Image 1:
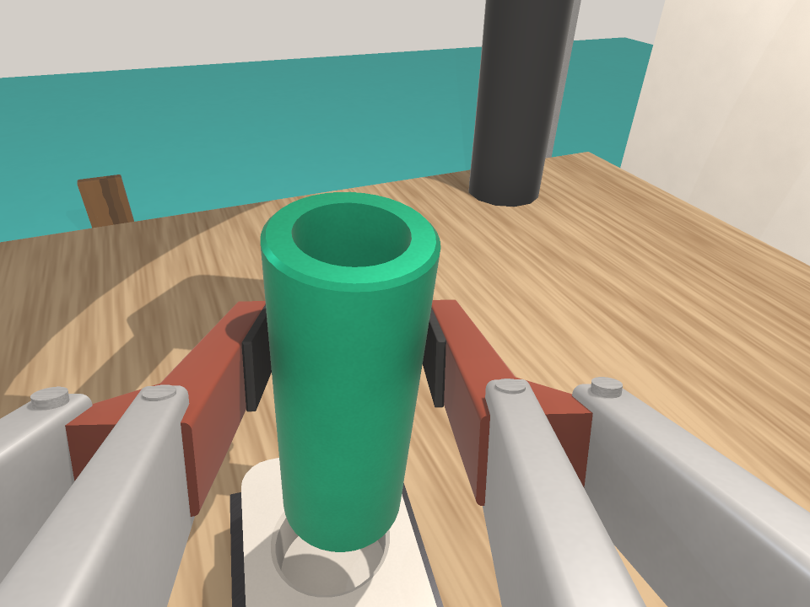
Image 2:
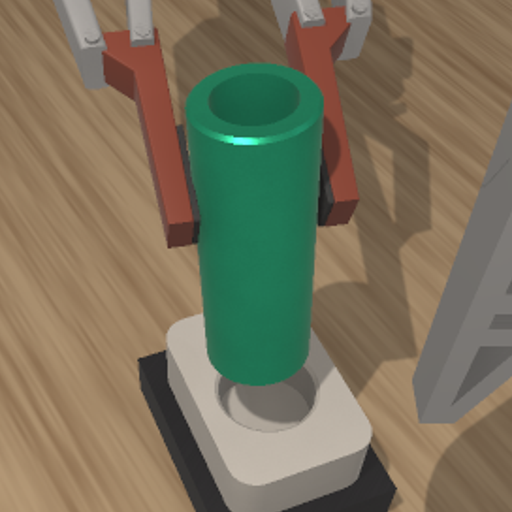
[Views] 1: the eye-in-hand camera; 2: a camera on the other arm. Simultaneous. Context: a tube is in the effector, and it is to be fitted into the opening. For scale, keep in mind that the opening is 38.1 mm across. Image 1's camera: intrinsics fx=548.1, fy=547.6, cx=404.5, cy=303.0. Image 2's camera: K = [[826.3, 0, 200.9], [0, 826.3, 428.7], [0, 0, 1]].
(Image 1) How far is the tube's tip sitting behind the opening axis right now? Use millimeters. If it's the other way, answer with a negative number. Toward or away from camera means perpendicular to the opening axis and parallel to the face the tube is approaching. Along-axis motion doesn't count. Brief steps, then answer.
Image 1: tip at (342, 495), opening at (330, 537)
Image 2: tip at (257, 346), opening at (267, 387)
Let g be the gap along the axis, d the offset away from image 1's camera, and s the offset to the right in image 1
s ≈ 5.0 mm
In image 1 it looks 11.8 mm out along the axis: 0.52 g + 0.85 d - 0.02 s = 11.8
In image 2 it looks 14.6 mm out along the axis: 0.59 g - 0.73 d - 0.33 s = 14.6
Solving: g = 25.5 mm, d = -1.6 mm
Answer: -1.6
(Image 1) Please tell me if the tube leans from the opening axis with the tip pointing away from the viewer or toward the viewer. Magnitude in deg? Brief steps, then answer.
If it were straight, the tube would be seen about 35° from end-on
It's seen about 31° from end-on
Its rear end leans 35 - 31 = 4° toward the viewer, so its tip points away from the viewer
Answer: 4 degrees away
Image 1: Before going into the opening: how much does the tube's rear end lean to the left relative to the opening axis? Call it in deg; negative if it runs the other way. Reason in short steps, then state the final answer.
Tip at (342, 495)
50 mm back along its center line: (346, 389)
If it were straight, that would be at (335, 381)
The difference has a component of 10.2 px to the right
At about 3.81 px/mm, that's 10.2 / 3.81 = 2.7 mm
Its rear end leans asin(2.7 / 50) = 3° that way, so its tip points to the left
Answer: -3
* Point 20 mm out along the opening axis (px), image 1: (327, 503)
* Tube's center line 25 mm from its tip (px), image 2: (257, 296)
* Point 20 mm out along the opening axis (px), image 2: (271, 355)
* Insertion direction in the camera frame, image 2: [-0.01, 0.55, 0.84]
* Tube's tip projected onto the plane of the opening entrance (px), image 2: (253, 387)
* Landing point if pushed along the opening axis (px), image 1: (345, 539)
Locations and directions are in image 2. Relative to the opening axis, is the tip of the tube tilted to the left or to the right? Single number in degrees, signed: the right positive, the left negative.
4
